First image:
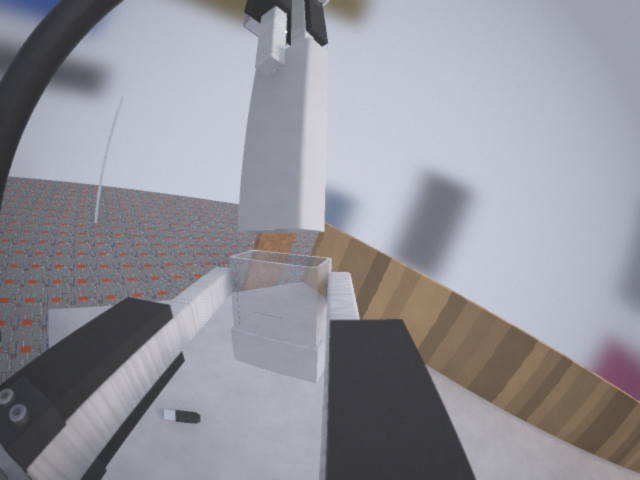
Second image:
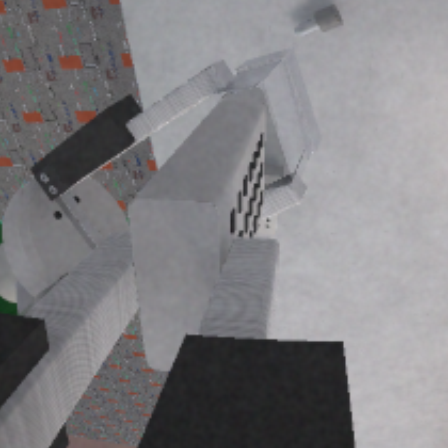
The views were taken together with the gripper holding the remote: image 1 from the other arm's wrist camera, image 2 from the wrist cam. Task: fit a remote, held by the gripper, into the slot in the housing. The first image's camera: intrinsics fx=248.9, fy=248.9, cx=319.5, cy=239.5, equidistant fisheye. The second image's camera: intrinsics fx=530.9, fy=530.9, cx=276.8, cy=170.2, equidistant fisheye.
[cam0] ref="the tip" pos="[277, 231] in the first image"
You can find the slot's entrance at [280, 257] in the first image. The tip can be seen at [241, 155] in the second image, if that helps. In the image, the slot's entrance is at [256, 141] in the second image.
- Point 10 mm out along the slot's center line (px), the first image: [280, 238]
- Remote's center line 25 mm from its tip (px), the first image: [279, 181]
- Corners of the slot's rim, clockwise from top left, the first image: [232, 256], [253, 250], [328, 258], [316, 267]
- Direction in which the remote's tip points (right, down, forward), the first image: [-0.02, 1.00, -0.03]
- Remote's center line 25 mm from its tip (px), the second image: [231, 175]
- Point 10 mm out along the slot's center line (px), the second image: [250, 150]
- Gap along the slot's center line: 0.0137 m
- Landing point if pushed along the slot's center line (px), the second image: [249, 143]
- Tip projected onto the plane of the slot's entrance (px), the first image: [277, 259]
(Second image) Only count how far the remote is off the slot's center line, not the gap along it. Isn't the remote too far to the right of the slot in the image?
No
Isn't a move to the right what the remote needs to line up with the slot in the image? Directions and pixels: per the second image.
Yes
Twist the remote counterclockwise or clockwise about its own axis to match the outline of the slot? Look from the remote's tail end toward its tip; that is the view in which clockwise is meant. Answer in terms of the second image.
Counterclockwise
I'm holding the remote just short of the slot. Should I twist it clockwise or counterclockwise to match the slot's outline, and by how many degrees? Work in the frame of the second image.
Counterclockwise, 18 degrees.
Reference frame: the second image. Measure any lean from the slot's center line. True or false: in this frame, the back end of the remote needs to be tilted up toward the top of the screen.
False
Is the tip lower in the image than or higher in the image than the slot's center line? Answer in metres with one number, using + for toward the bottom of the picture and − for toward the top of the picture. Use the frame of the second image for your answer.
0.0010
